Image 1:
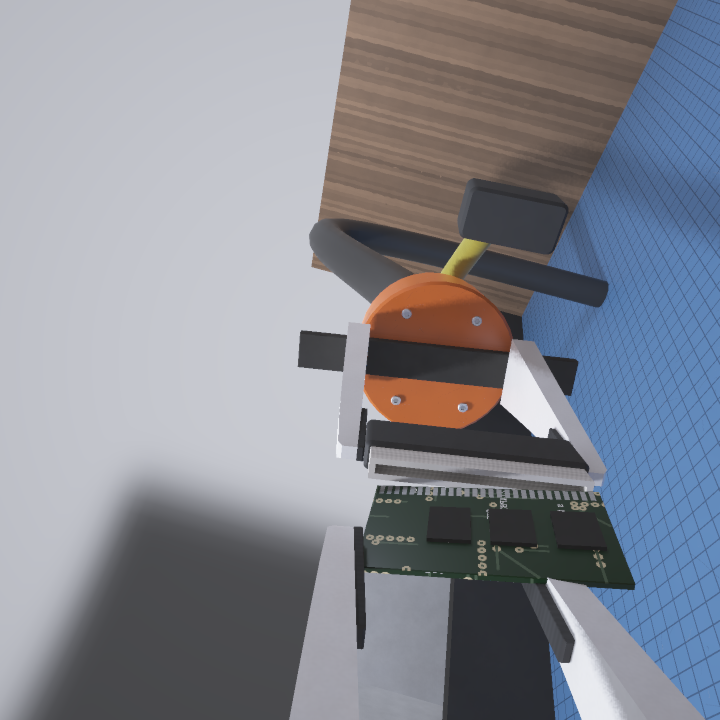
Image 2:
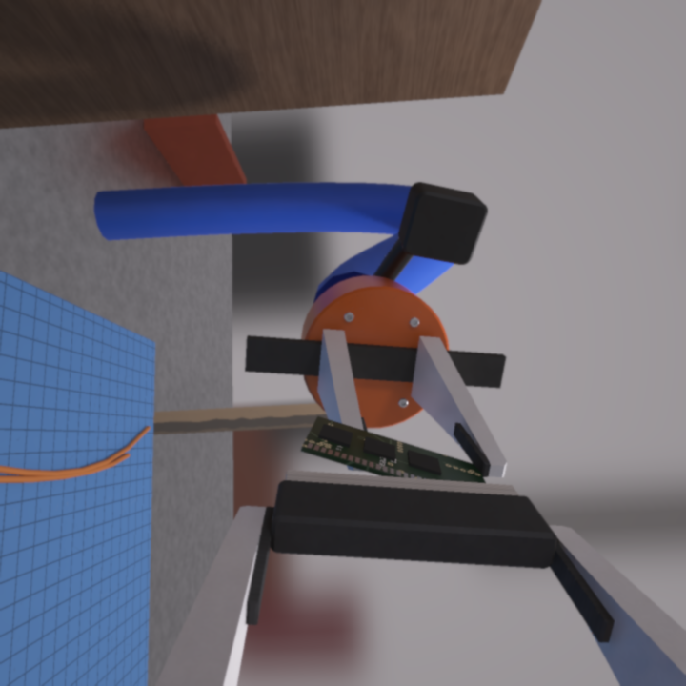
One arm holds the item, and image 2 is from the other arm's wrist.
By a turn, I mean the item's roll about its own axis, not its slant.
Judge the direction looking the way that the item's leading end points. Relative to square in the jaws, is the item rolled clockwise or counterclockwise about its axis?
Counterclockwise

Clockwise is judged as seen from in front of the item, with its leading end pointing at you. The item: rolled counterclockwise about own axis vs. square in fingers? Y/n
No

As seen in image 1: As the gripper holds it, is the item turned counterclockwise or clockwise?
Counterclockwise

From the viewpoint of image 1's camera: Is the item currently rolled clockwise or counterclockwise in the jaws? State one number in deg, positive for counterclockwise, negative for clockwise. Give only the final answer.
11
